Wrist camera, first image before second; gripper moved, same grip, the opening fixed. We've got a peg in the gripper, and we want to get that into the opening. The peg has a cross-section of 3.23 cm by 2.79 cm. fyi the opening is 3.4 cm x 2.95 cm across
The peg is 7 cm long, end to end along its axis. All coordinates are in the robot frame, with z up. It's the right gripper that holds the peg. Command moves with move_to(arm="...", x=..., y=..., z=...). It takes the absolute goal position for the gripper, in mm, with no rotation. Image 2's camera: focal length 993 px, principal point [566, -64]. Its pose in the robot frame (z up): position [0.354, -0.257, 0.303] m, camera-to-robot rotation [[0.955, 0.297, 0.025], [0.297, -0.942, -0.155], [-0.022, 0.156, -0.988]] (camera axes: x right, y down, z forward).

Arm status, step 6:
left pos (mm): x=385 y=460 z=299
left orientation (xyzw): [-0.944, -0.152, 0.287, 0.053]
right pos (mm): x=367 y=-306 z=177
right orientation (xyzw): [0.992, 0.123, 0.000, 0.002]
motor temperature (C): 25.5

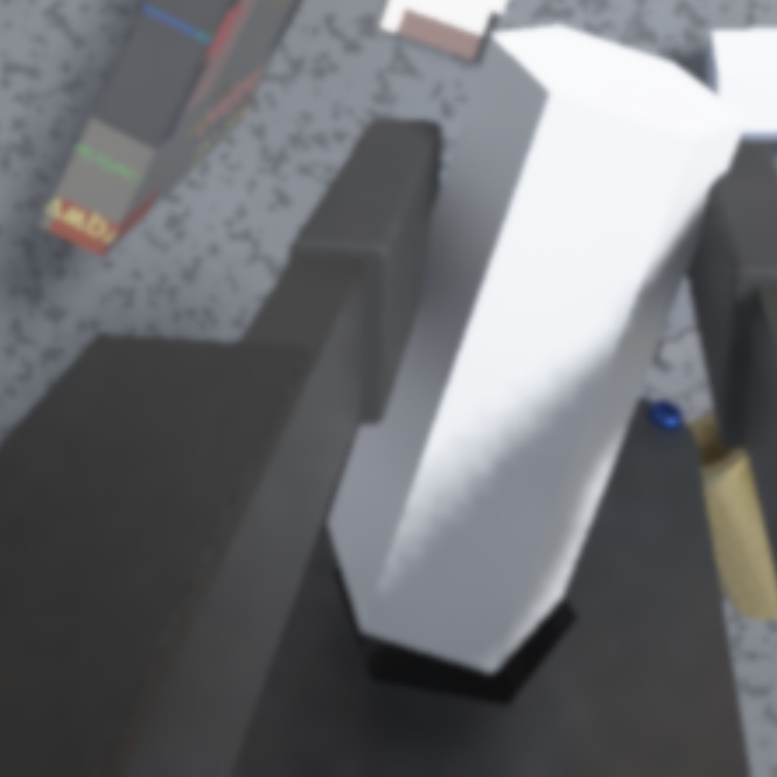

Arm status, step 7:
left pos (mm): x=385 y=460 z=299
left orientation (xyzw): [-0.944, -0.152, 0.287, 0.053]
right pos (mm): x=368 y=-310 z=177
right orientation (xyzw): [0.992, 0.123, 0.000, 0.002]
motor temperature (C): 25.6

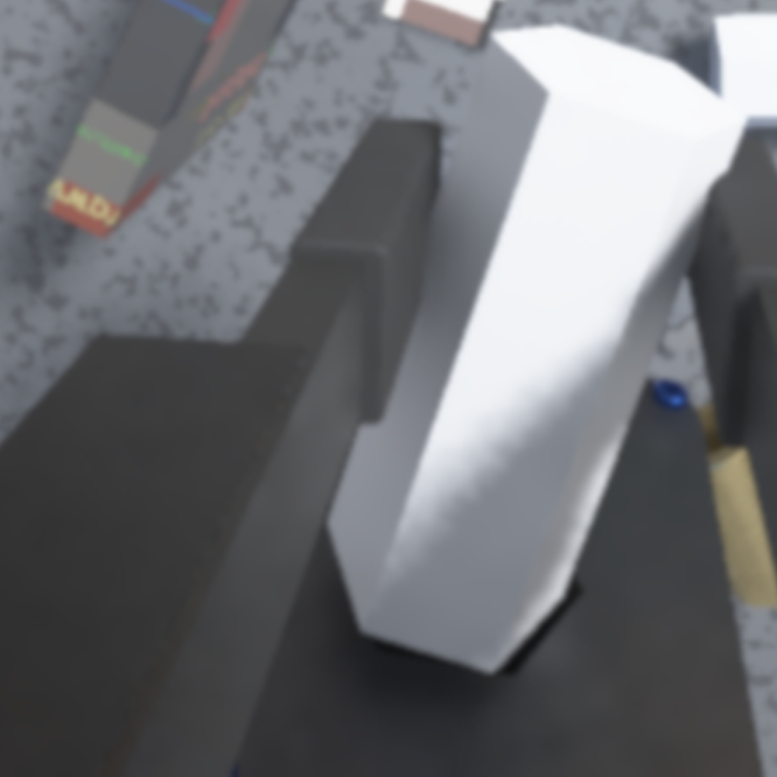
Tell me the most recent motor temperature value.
25.6 C
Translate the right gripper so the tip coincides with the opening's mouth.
move_to(arm="right", x=371, y=-314, z=173)
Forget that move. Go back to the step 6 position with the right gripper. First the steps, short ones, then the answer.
Now at x=368 y=-310 z=177
Move by x=-1 y=4 z=0
x: 368 - 1 = 367
y: -310 + 4 = -306
z: 177 + 0 = 177
Answer: move_to(arm="right", x=367, y=-306, z=177)
